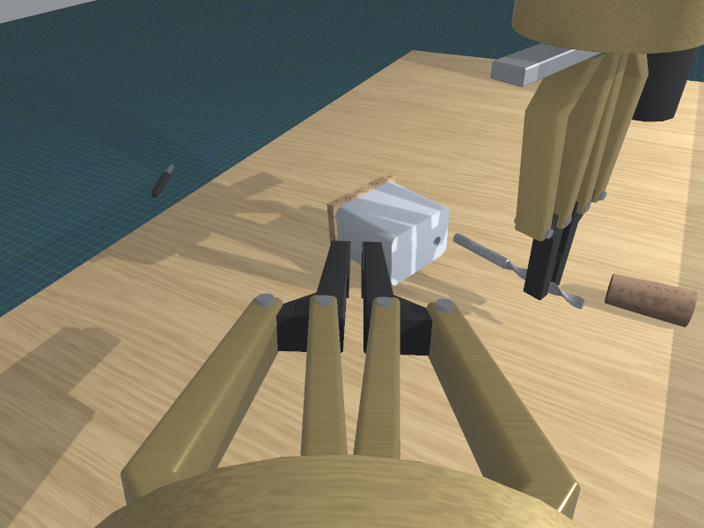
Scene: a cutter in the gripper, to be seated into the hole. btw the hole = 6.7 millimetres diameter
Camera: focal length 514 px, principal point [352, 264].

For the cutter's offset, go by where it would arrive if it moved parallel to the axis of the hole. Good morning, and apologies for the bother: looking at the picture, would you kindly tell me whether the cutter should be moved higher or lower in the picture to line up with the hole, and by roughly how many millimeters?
Lower, by 8 mm

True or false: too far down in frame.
False

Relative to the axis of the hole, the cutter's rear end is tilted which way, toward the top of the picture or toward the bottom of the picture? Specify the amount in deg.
1° down

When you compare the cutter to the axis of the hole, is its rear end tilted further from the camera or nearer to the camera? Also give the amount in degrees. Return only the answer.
1° nearer

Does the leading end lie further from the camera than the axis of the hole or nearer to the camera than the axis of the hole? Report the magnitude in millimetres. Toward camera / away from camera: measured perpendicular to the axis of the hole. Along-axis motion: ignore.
3 mm nearer

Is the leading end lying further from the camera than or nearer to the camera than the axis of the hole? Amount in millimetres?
3 mm nearer
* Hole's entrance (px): [436, 241]
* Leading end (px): [455, 237]
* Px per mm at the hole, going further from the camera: 0.8
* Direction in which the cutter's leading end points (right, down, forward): [-0.66, -0.45, 0.61]
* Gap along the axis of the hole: 12 mm
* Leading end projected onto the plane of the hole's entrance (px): [440, 229]
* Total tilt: 1°
